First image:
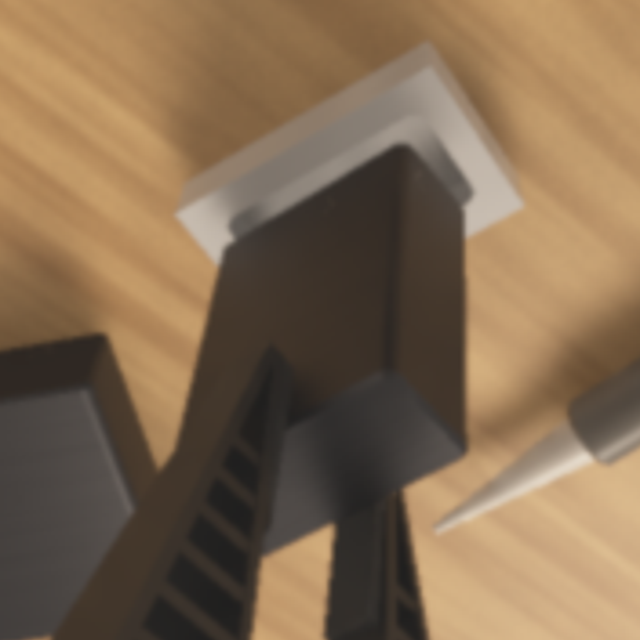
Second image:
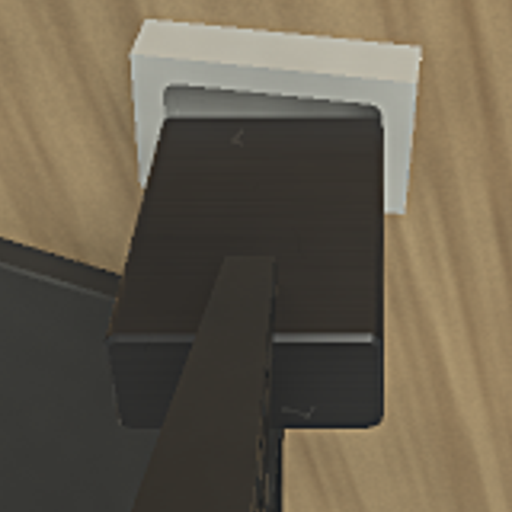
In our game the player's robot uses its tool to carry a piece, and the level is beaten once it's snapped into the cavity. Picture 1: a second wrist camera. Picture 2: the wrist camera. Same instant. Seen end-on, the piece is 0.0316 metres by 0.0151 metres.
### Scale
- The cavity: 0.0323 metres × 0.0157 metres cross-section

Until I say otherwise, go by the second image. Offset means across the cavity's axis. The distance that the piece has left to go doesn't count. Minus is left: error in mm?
1.1 mm
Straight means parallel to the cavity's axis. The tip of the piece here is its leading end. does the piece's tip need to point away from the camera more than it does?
no
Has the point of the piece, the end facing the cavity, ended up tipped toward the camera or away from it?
Away from it
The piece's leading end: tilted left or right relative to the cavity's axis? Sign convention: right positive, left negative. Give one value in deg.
-4
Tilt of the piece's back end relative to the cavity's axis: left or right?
Right
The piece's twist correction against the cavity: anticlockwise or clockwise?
The twist correction is clockwise.
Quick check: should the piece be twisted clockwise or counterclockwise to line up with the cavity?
clockwise
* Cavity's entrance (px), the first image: [350, 210]
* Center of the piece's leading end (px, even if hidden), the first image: [342, 231]
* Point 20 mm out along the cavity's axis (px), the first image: [346, 284]
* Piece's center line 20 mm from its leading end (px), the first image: [332, 322]
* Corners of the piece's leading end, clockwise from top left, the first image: [223, 248], [404, 140], [464, 213], [287, 314]
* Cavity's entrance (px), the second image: [272, 137]
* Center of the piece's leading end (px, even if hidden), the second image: [274, 157]
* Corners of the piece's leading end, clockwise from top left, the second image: [165, 117], [378, 117], [379, 195], [175, 195]
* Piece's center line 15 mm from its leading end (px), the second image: [267, 220]
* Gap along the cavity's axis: 4.8 mm
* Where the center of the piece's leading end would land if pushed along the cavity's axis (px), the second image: [279, 137]
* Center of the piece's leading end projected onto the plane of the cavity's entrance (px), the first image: [344, 214]
